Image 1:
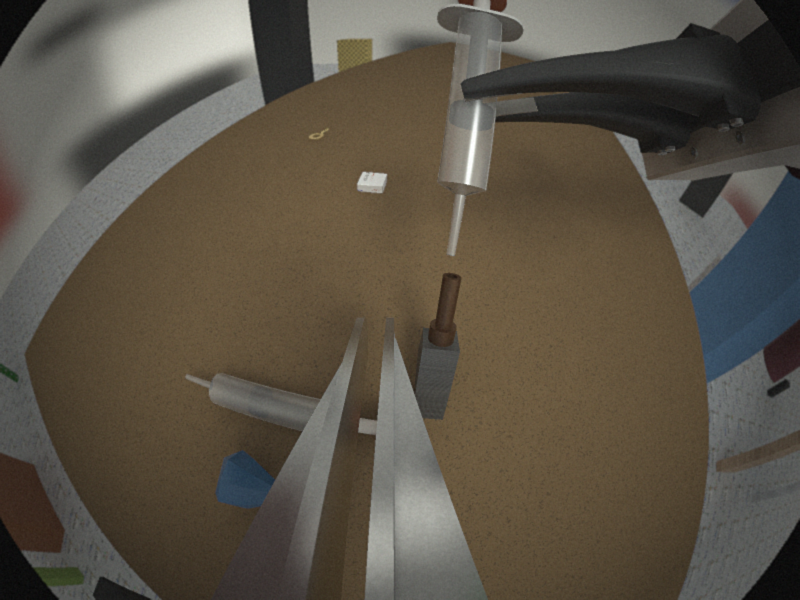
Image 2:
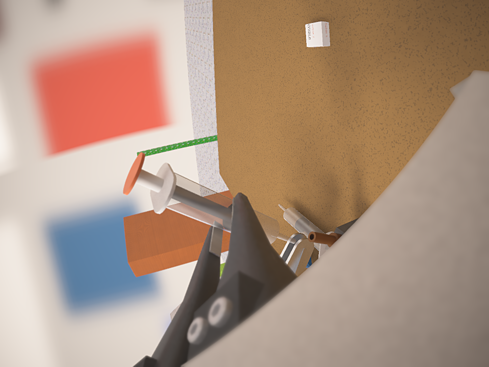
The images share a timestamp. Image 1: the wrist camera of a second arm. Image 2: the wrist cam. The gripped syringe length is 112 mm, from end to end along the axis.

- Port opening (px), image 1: (452, 276)
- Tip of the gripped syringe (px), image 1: (450, 254)
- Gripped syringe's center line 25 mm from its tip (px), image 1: (461, 184)
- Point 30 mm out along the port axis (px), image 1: (464, 199)
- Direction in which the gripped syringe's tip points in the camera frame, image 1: [-0.14, 0.95, 0.27]
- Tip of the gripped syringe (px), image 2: (294, 241)
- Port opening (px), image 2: (311, 236)
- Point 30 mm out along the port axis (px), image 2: (277, 230)
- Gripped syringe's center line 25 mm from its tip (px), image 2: (268, 231)
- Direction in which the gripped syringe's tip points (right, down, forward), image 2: [0.75, 0.39, 0.54]
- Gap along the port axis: 11 mm
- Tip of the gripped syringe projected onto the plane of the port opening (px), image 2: (305, 243)
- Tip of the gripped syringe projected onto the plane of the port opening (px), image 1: (446, 282)
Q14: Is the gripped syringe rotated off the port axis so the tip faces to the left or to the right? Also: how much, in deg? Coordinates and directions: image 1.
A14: 1.0° left
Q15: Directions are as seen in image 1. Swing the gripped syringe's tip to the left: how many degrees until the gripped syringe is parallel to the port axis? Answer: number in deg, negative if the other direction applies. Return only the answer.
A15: -1.0
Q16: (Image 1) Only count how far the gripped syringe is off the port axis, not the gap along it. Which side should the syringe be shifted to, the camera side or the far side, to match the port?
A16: The far side, 7 mm.
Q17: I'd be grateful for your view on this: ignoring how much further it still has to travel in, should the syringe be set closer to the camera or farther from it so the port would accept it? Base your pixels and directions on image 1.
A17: farther
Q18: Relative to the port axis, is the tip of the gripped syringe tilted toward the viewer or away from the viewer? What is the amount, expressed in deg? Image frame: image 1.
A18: 10.6° toward
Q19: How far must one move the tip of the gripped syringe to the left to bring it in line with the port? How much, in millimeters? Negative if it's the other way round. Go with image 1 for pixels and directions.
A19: -2
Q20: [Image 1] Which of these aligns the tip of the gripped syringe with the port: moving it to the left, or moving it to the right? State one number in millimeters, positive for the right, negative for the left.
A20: +2
